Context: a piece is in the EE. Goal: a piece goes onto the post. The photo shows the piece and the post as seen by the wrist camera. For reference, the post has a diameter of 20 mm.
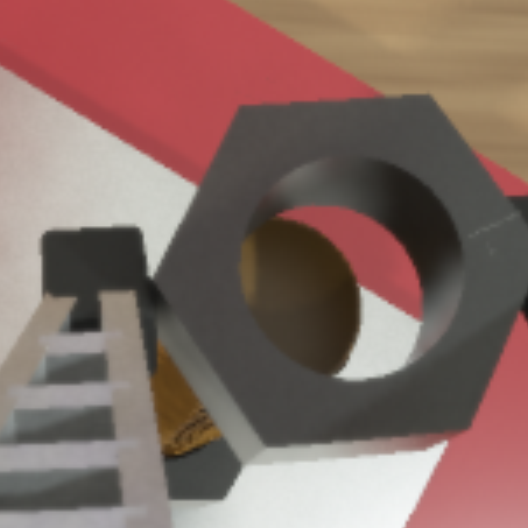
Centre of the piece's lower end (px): (322, 303)
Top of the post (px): (276, 304)
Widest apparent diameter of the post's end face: 173 px
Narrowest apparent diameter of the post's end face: 164 px
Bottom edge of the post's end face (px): (281, 390)
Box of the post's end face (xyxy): [192, 220, 358, 390]
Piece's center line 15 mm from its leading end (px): (349, 270)

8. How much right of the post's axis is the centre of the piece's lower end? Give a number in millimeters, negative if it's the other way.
4.1

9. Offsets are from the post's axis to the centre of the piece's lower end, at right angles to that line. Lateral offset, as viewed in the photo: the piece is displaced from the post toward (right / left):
Right

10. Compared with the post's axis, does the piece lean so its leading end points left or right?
Right

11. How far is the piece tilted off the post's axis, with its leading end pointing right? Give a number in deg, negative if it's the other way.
8

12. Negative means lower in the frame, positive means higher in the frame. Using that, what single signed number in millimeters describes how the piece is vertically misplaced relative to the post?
-0.6 mm

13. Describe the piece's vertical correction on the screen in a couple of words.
Move it up
